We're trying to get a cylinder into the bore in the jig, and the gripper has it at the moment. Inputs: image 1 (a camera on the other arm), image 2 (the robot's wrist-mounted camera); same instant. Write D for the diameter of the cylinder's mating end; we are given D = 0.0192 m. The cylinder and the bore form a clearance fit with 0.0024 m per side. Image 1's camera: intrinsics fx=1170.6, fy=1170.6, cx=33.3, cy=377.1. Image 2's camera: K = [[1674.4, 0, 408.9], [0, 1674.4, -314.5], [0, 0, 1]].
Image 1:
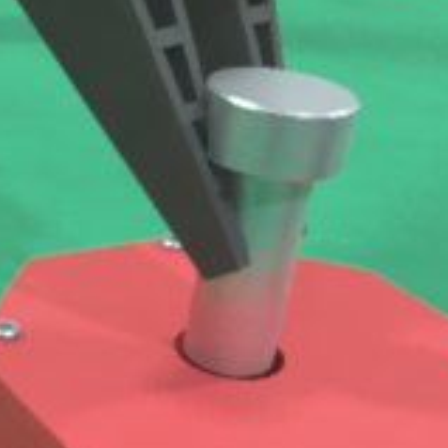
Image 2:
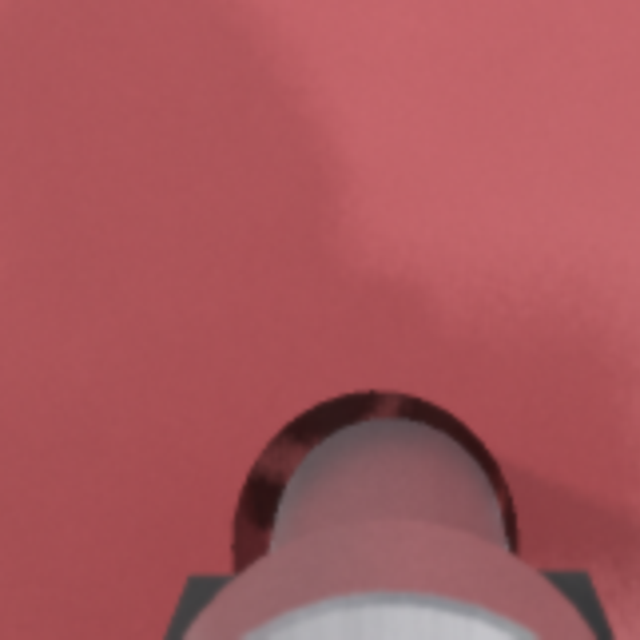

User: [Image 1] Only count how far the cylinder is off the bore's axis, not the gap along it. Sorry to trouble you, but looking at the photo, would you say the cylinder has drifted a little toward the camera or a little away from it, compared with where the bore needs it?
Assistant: toward
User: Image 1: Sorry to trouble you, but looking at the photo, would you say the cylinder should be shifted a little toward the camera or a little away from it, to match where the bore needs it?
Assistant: away
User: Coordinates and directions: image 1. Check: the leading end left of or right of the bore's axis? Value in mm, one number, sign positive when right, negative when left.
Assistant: 0
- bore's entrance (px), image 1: (229, 351)
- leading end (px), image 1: (227, 352)
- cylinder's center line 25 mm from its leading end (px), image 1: (249, 246)
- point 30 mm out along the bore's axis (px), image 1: (256, 222)
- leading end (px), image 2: (388, 540)
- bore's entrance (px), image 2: (375, 542)
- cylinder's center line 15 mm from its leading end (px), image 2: (388, 604)
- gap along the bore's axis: 0 mm
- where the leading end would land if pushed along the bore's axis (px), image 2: (388, 540)
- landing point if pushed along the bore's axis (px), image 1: (227, 353)
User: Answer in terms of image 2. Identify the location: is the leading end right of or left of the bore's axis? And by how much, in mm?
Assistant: 1 mm right
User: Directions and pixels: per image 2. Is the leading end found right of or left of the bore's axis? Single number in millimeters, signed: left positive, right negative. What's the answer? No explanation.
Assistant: -1
